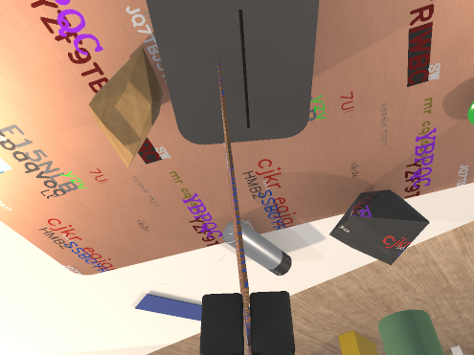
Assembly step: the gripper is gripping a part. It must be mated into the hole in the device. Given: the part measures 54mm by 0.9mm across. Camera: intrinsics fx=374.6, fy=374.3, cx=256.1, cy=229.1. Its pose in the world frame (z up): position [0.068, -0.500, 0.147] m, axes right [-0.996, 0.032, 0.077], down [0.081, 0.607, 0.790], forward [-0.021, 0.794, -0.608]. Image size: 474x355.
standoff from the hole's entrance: 31 mm
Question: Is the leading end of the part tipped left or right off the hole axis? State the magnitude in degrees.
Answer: 3° left
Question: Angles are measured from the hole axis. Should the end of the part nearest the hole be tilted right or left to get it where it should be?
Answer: right
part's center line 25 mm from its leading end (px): (229, 171)
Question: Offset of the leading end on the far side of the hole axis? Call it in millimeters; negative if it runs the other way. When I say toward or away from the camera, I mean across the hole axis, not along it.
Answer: 2
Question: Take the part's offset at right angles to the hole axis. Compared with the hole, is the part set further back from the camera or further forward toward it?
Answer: Further back
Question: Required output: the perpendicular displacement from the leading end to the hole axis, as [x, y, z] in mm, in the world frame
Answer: [-10.0, -2.3, 0.0]
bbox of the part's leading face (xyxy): [217, 63, 229, 174]
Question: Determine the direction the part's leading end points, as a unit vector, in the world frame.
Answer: [0.05, 0.00, -1.00]
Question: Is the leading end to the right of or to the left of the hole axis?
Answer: left
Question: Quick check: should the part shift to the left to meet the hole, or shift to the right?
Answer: It should shift to the right.
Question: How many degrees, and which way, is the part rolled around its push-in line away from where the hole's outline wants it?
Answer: 2° clockwise.
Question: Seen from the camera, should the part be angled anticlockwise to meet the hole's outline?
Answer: Yes
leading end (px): (224, 127)
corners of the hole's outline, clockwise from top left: (239, 12), (242, 12), (250, 126), (247, 126)
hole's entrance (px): (245, 77)
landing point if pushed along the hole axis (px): (222, 83)
